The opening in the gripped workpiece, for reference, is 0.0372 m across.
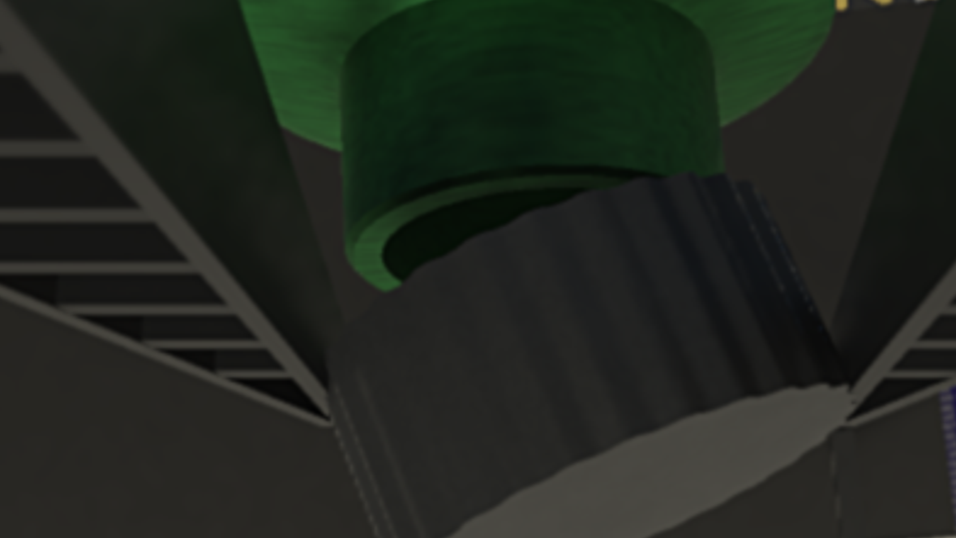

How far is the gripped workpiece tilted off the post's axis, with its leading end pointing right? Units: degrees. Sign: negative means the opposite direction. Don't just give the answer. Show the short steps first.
Leading end at [544, 302]
10 mm back along its center line: [589, 404]
If it were straight, that would be at [552, 412]
The difference has a component of 37.1 px right
At about 11.66 px/mm, that's 37.1 / 11.66 = 3.2 mm
Its back end leans asin(3.2 / 10) = 19° that way, so its leading end points left
So: -19

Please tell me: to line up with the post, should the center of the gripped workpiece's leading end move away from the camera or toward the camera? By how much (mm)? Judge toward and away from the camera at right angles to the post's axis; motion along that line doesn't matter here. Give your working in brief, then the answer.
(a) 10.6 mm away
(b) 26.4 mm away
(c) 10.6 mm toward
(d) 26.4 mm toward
Leading end at [544, 302], post at [539, 251]
Gap along the axis ≈ 8.9 mm
Pushed straight on, it lands at [538, 207]
Its miss has a component of 43.8 px toward the camera
Scale that way ≈ 4.13 px/mm
Offset = 43.8 / 4.13 = 10.6 mm
So: a

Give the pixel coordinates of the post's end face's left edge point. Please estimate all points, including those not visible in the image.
[355, 263]

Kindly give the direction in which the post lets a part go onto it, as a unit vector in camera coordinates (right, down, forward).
[-0.07, -0.96, 0.26]

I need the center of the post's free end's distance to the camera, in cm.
15.9 cm

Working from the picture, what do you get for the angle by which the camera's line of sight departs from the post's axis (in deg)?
69°
